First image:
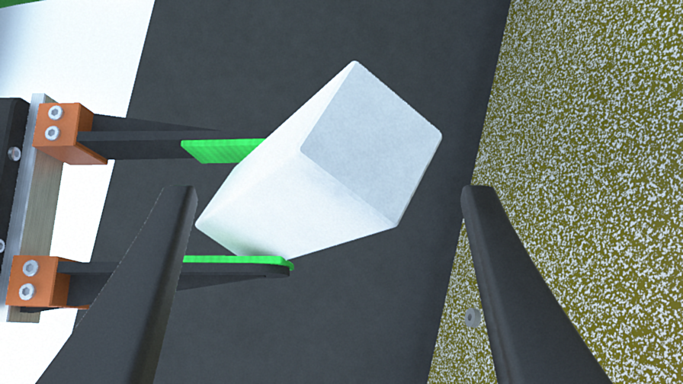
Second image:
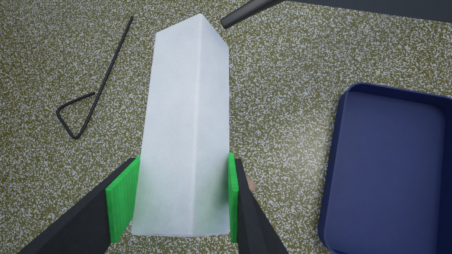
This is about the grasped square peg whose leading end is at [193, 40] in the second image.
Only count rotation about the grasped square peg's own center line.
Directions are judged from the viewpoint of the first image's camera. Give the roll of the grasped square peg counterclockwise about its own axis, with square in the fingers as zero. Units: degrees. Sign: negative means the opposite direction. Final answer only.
-29

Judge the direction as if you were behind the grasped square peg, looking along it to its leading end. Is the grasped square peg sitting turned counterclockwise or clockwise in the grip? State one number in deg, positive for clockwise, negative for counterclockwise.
-29

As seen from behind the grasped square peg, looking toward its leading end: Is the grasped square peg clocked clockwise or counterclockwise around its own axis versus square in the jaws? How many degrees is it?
counterclockwise, 29°

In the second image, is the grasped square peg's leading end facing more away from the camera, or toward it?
away

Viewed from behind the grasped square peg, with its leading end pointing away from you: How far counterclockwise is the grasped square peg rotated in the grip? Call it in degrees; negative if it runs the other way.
29
